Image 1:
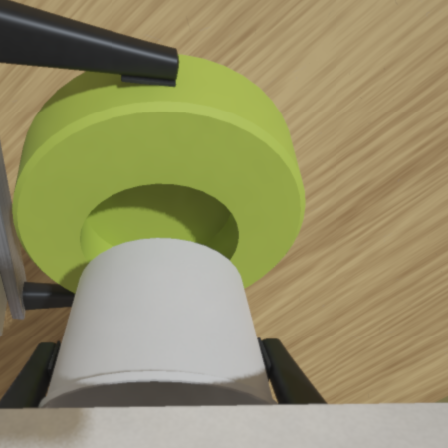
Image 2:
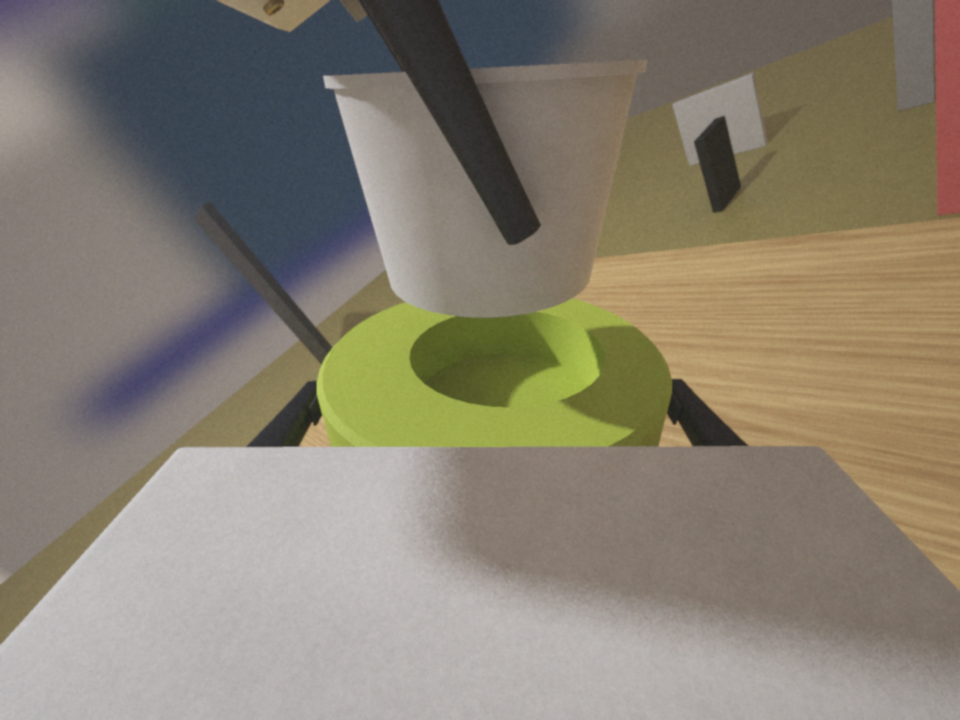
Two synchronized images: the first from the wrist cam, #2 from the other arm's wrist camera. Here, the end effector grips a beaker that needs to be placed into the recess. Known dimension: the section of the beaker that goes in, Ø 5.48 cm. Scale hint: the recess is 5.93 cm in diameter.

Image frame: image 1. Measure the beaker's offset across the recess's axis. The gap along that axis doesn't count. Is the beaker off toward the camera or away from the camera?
toward the camera
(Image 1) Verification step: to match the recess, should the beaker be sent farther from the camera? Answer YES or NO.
YES
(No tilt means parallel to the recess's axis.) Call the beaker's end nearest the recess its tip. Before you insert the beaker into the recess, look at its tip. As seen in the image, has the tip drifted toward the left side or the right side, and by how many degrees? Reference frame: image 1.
The right side, 2 degrees
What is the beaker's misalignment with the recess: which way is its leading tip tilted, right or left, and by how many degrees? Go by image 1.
Right, 2 degrees
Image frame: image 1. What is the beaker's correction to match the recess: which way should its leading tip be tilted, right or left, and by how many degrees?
Left, 2 degrees
